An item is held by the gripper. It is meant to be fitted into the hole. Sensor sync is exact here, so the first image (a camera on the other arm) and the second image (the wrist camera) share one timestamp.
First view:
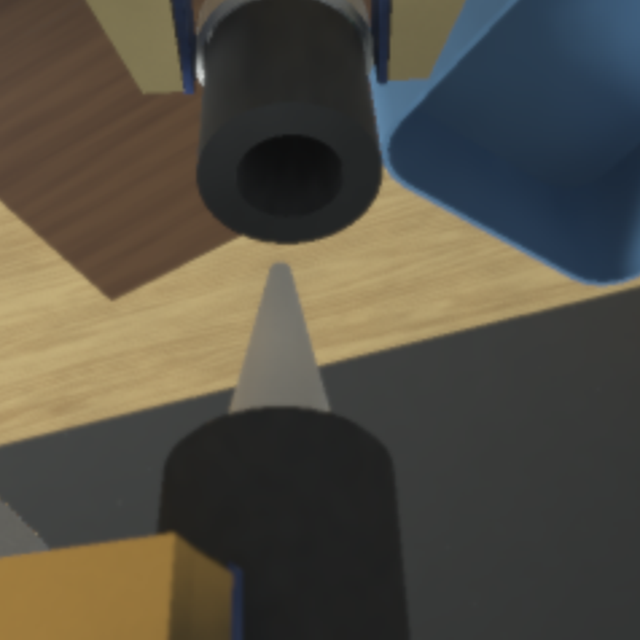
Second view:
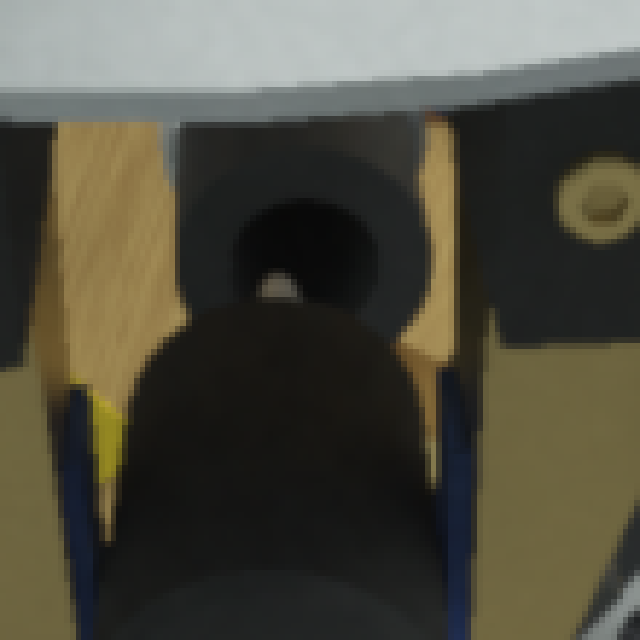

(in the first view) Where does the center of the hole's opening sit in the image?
[290, 176]
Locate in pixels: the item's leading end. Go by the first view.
[280, 269]
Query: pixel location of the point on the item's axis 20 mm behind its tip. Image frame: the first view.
[279, 442]
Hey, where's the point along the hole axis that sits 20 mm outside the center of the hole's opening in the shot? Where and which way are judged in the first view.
[296, 313]
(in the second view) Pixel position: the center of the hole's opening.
[304, 267]
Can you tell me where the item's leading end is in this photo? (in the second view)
[278, 289]
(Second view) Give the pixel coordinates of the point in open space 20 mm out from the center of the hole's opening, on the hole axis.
[314, 392]
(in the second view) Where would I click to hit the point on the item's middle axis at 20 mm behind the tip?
[275, 410]
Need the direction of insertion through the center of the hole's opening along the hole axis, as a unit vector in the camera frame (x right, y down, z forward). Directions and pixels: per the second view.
[-0.04, -0.55, 0.83]
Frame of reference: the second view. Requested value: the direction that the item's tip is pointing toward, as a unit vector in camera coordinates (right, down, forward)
[-0.01, -0.50, 0.87]
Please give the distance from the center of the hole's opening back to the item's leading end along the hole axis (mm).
10.3
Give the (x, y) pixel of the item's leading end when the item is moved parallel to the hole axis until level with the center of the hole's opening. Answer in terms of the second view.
[274, 229]
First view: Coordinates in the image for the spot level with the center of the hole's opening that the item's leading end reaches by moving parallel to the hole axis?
[278, 203]
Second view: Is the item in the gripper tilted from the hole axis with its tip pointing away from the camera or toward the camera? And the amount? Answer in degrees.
4° away
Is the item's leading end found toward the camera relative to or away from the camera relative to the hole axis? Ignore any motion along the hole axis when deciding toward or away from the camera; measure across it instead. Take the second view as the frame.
toward
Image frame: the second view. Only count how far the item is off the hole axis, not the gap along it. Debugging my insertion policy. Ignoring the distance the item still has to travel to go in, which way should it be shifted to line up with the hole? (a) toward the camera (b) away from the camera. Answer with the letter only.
b
